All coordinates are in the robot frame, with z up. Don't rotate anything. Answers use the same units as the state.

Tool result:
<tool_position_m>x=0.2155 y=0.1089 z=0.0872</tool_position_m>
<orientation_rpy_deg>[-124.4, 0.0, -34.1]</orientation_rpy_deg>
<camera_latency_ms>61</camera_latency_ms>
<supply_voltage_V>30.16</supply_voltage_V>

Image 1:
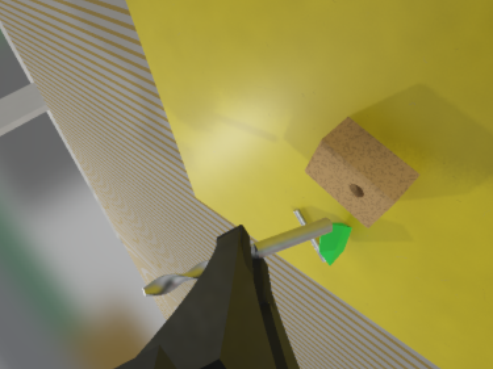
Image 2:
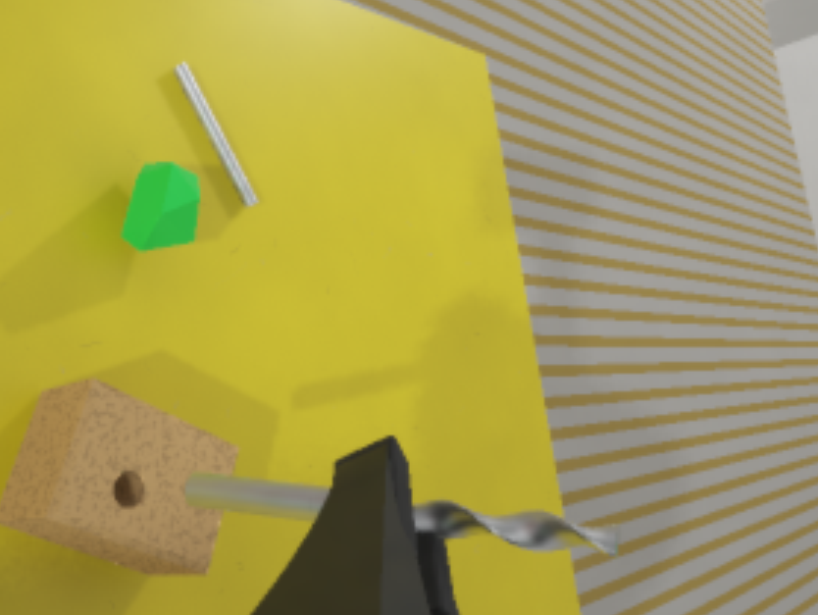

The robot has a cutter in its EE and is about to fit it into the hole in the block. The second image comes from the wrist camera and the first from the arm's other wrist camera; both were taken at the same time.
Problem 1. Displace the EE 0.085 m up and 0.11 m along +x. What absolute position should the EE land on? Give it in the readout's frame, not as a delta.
x=0.3255 y=0.1089 z=0.1722
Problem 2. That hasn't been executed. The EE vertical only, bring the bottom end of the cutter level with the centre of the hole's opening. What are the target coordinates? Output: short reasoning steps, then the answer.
Now at x=0.2155 y=0.1089 z=0.0872
Move by x=0.0000 y=0.0000 z=-0.0251
x: 0.2155 + 0.0000 = 0.2155
y: 0.1089 + 0.0000 = 0.1089
z: 0.0872 - 0.0251 = 0.0621
=> x=0.2155 y=0.1089 z=0.0621
